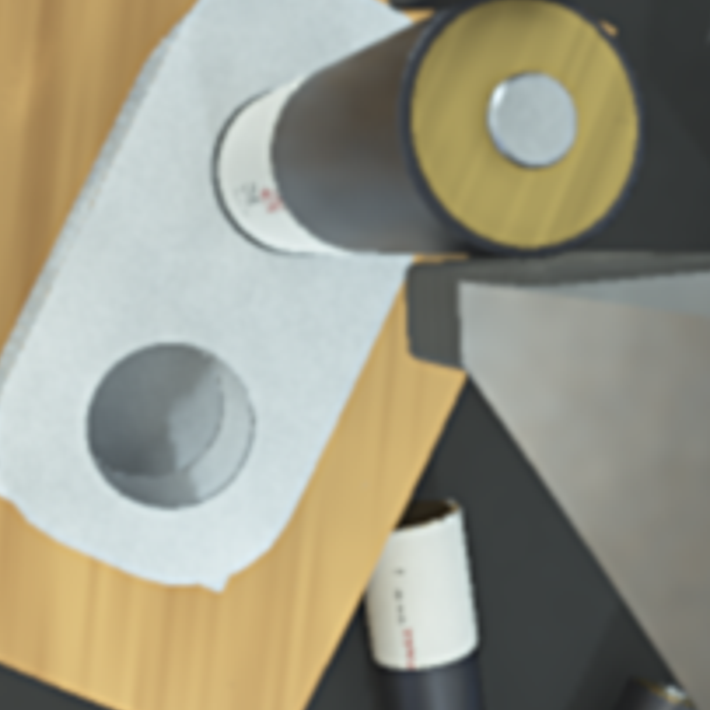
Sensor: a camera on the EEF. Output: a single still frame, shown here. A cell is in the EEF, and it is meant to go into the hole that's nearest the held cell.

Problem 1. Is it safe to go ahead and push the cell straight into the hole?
Yes. It's lined up and straight, so slide it straight in.
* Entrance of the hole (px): [293, 171]
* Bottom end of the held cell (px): [297, 170]
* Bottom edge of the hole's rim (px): [294, 255]
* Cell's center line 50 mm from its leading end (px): [435, 140]
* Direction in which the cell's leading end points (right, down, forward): [-0.19, 0.03, 0.98]
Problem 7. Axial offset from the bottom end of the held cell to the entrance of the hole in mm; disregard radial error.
Unclear when looking along the axis: roughly 0 to 10 mm. A side view would settle it.
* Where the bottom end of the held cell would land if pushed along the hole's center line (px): [293, 171]
